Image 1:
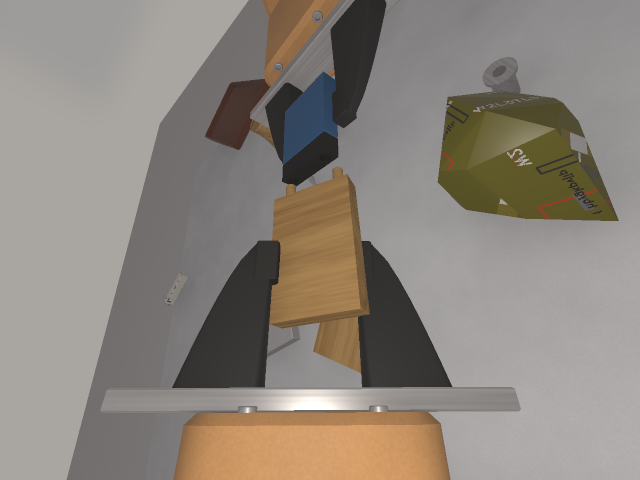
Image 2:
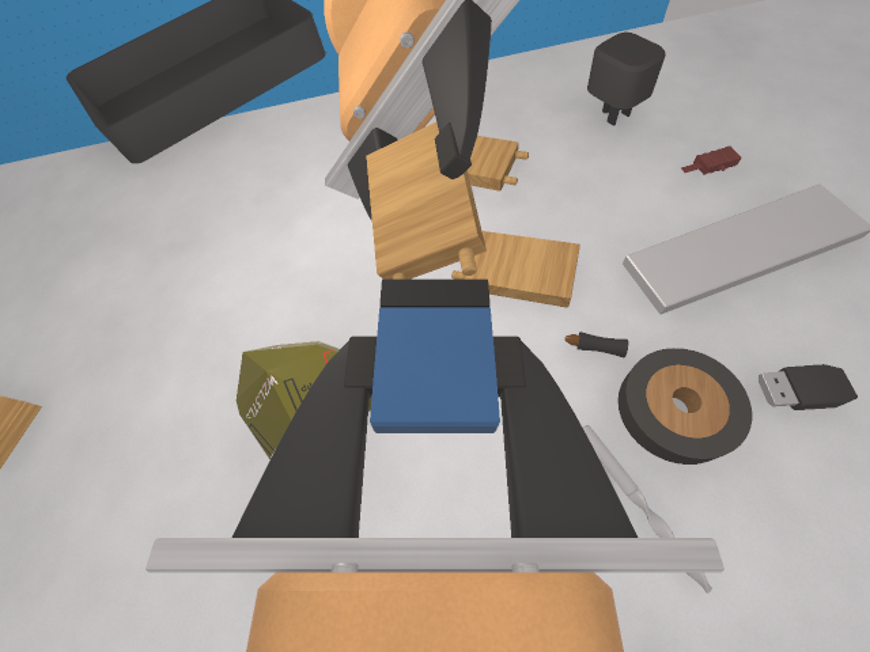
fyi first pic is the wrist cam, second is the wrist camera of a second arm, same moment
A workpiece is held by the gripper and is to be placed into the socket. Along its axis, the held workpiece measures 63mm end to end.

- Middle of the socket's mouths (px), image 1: (308, 170)
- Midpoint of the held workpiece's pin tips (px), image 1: (313, 178)
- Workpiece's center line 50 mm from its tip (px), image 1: (316, 284)
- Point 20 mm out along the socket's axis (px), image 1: (308, 211)
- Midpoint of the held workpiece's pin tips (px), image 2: (434, 285)
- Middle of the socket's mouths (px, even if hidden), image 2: (435, 287)
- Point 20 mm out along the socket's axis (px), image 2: (435, 237)
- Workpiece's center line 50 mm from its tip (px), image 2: (415, 168)
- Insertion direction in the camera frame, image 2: [0.00, 0.86, -0.52]
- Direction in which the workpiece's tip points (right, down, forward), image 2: [0.14, 0.89, -0.44]
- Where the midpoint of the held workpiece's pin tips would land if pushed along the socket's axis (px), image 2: (434, 292)
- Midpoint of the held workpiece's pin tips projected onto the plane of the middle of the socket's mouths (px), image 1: (313, 172)

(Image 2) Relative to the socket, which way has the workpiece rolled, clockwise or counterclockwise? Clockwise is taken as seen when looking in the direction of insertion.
Clockwise

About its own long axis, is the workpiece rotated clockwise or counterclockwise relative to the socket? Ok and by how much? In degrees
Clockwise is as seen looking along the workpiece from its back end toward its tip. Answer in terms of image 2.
Clockwise, 24°

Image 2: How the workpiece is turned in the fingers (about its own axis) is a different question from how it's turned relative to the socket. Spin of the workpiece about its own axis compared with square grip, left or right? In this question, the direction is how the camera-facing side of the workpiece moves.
Right

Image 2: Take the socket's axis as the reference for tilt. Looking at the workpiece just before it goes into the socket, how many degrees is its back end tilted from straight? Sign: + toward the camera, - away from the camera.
+5°

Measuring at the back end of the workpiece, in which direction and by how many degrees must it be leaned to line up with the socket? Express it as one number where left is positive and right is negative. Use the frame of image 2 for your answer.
-8°

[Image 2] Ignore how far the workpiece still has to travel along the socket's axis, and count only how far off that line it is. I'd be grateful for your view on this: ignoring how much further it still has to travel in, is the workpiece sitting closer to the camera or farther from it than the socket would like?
farther

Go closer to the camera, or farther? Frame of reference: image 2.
Closer.

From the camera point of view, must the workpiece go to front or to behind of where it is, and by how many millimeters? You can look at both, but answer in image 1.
To front, 2 mm

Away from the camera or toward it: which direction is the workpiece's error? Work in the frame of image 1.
Away from the camera.
